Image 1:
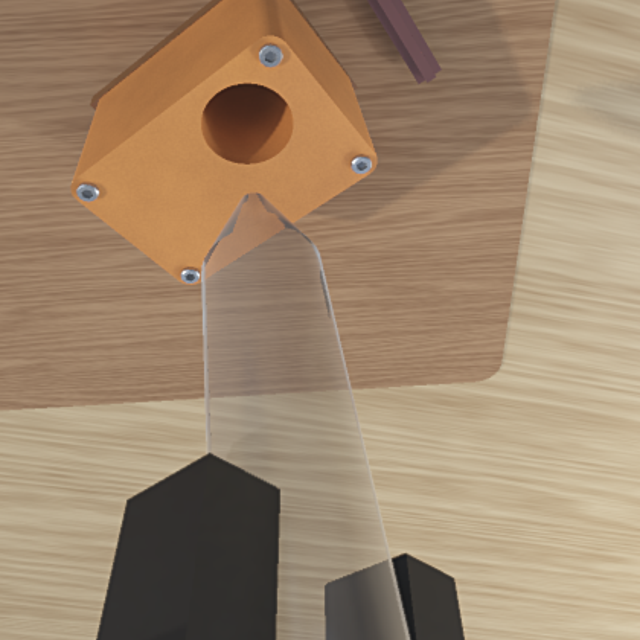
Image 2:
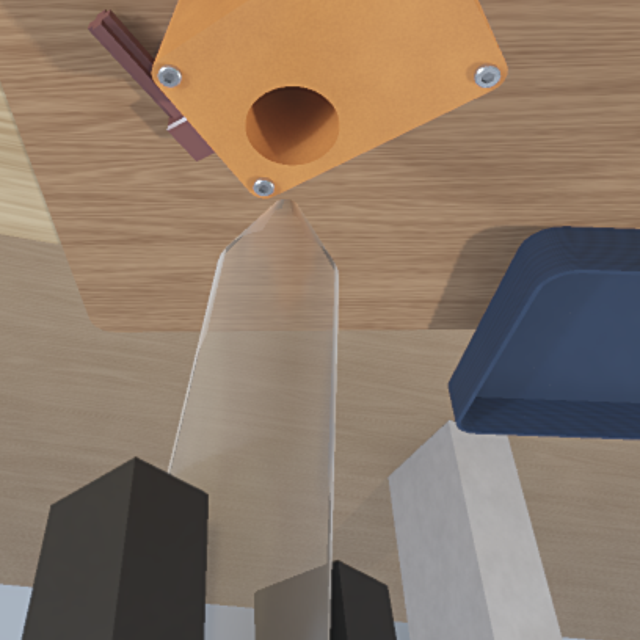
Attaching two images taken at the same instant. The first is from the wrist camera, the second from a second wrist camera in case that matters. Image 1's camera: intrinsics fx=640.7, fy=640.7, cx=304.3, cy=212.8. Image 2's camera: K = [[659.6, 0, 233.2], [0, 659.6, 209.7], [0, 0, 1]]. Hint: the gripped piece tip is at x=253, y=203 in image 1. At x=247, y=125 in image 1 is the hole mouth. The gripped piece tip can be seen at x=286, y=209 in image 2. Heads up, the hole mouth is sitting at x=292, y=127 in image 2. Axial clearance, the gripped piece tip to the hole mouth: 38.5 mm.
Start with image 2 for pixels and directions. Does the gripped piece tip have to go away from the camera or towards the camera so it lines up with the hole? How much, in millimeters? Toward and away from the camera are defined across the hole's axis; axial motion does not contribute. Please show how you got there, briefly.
Image 2: tip at x=286, y=209, hole at x=292, y=127
Image 1: tip at x=253, y=203, hole at x=247, y=125
Let g be the gap along the axis, d the offset away from image 2's camera, and s the offset to the right in image 2
s ≈ -0.4 mm
In image 2 it looks 20.6 mm out along the axis: 0.55 g + 0.83 d = 20.6
In image 1 it looks 19.7 mm out along the axis: 0.49 g - 0.87 d + 0.01 s = 19.7
Solving: g = 38.7 mm, d = -0.8 mm
=> 0.8 mm away
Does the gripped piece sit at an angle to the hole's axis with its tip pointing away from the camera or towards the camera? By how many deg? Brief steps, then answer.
Tip at x=286, y=209
50 mm back along its center line: x=265, y=368
If it were straight, that would be at x=276, y=376
The difference has a component of 7.0 px towards the camera
At about 3.08 px/mm, that's 7.0 / 3.08 = 2.3 mm
Its rear end leans asin(2.3 / 50) = 3° that way, so its tip points away from the camera
=> 3 degrees away
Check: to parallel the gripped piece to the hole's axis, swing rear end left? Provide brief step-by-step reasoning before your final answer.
Tip at x=286, y=209
50 mm back along its center line: x=265, y=368
If it were straight, that would be at x=276, y=376
The difference has a component of 11.6 px left
At about 5.17 px/mm, that's 11.6 / 5.17 = 2.2 mm
Its rear end leans asin(2.2 / 50) = 3° that way, so its tip points right
=> No
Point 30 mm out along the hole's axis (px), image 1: x=250, y=181
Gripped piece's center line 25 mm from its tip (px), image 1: x=262, y=272
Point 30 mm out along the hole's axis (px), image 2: x=288, y=191
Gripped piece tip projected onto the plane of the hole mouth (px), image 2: x=291, y=125
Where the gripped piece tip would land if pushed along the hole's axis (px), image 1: x=248, y=127
